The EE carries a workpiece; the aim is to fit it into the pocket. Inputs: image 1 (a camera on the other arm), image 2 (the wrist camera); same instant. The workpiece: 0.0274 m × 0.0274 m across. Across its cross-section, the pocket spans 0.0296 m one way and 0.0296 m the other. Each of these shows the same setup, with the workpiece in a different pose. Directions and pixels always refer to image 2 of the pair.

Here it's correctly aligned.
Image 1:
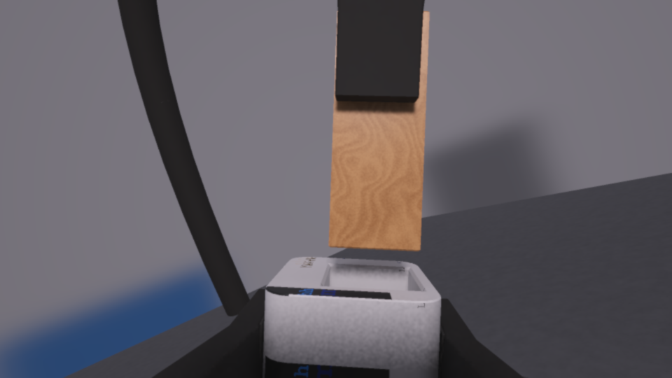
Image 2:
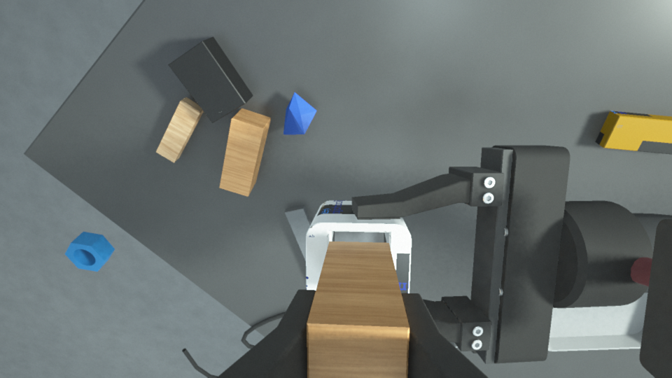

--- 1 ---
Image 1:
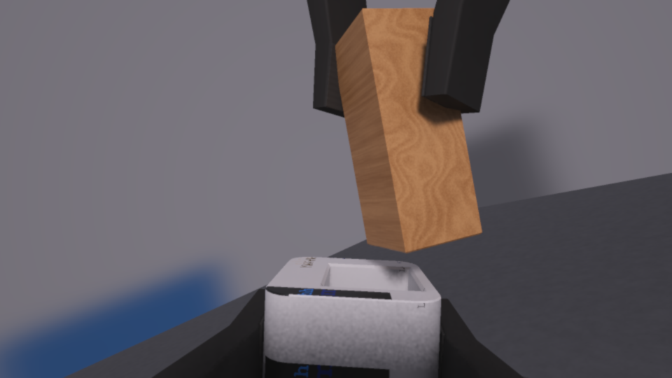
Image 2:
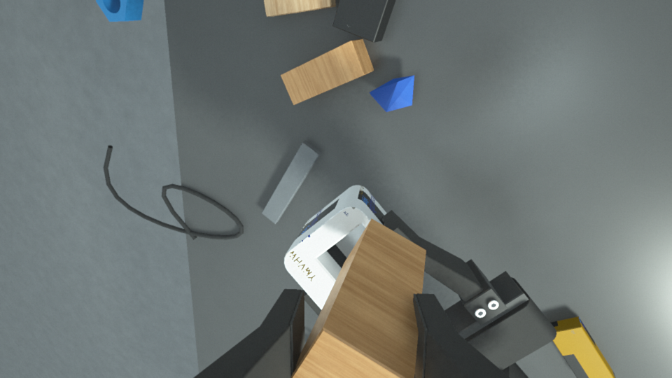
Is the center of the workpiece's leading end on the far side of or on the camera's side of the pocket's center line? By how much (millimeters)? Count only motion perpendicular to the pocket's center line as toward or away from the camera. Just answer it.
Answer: camera's side, 11 mm

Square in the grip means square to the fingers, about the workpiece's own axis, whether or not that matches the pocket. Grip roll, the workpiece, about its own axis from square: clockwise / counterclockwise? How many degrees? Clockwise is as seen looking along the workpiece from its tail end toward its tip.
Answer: clockwise, 26.8°
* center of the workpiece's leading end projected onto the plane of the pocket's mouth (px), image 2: [383, 245]

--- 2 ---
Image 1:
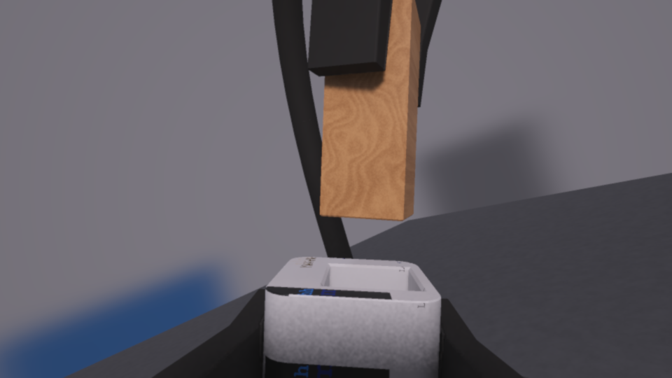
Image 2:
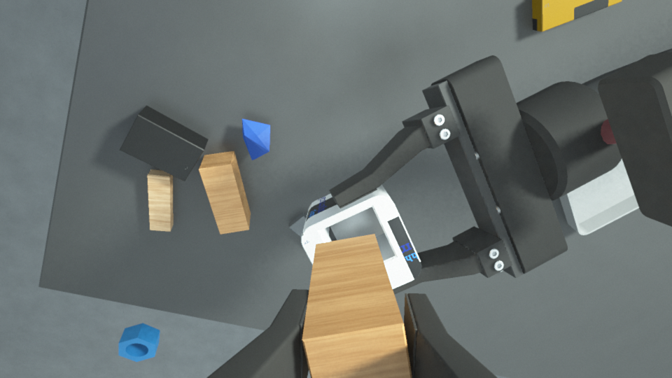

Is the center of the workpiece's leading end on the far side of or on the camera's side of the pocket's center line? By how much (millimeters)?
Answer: far side, 3 mm

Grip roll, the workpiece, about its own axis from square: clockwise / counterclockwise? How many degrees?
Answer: counterclockwise, 10.4°
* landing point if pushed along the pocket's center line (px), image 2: [348, 249]

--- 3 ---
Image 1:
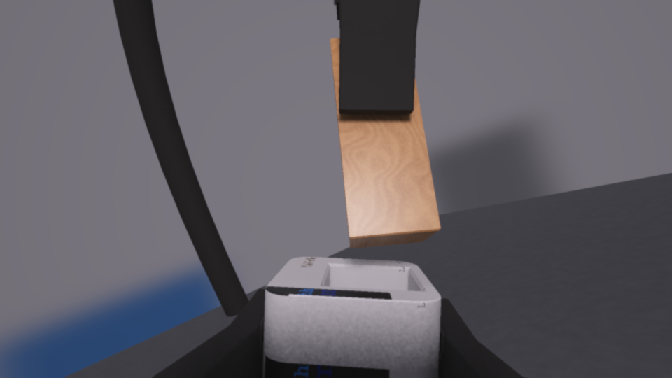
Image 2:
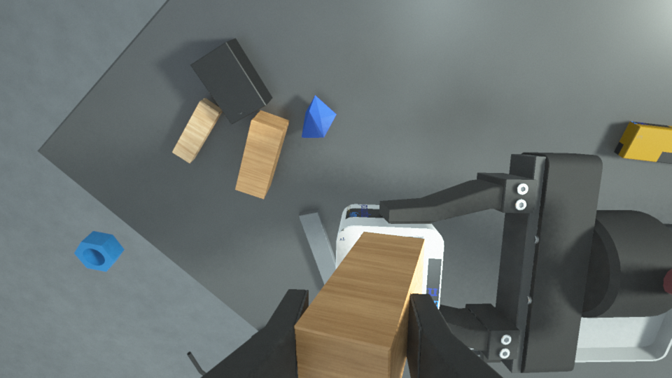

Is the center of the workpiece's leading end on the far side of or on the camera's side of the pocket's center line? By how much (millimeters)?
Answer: camera's side, 6 mm

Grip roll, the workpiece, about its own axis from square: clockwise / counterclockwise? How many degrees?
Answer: counterclockwise, 1.1°
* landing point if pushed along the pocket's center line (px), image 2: [390, 253]

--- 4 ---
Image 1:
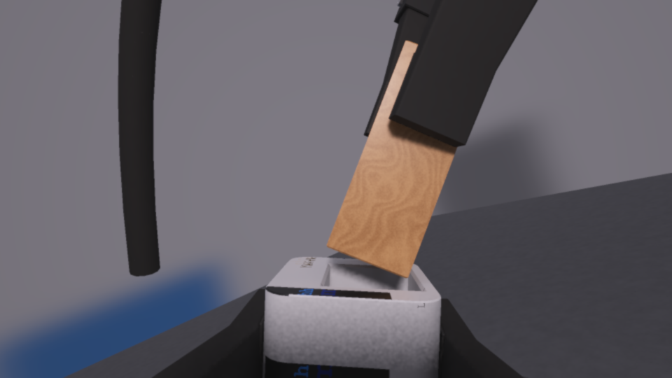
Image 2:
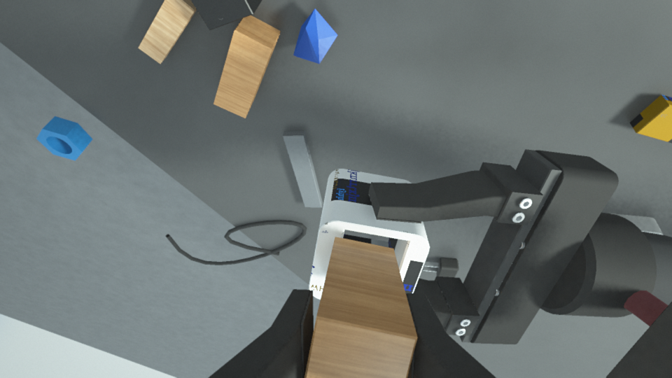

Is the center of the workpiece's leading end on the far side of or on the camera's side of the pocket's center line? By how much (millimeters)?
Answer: far side, 1 mm

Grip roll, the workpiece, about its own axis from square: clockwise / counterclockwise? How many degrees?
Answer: clockwise, 10.5°
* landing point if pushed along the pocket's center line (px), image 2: [358, 262]

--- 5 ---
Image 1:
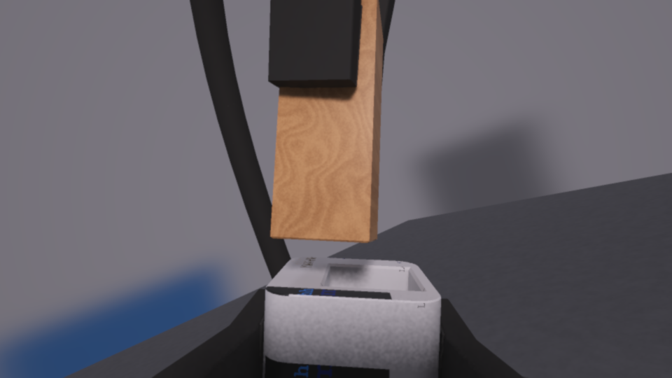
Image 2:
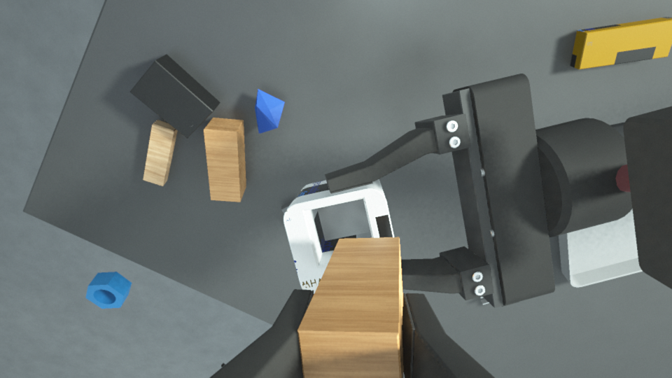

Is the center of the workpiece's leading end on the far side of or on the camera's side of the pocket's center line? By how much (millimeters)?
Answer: far side, 11 mm

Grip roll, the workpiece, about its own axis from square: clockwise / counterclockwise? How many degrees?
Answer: counterclockwise, 5.4°
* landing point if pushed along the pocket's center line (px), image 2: [370, 254]
